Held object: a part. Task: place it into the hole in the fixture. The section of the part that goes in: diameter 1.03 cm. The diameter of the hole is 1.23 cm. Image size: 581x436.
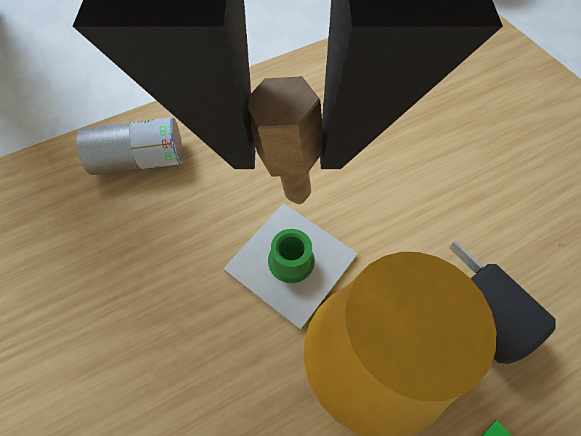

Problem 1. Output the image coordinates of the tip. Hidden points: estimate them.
(299,199)
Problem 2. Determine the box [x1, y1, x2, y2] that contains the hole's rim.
[278, 235, 304, 259]
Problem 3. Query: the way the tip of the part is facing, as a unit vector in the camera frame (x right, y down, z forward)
[0.13, 0.48, 0.87]
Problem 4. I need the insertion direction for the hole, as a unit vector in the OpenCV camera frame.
[0.00, 0.47, 0.88]
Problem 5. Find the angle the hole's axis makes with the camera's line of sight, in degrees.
24
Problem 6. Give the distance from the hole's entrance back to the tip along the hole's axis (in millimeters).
35.8
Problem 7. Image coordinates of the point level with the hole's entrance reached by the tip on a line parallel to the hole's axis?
(297,238)
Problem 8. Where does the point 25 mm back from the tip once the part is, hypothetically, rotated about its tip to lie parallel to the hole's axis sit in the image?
(301,159)
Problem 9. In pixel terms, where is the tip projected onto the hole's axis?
(292,208)
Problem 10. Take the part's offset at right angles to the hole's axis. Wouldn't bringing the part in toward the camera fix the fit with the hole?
Yes
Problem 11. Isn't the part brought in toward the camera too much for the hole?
No
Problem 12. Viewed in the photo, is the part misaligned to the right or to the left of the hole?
Right
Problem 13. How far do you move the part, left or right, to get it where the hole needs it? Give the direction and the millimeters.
2.5 mm left
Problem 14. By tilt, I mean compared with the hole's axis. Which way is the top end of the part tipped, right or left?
It's tipped left.
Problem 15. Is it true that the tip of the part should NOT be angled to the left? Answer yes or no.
no
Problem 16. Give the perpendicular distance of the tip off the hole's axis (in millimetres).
5.1
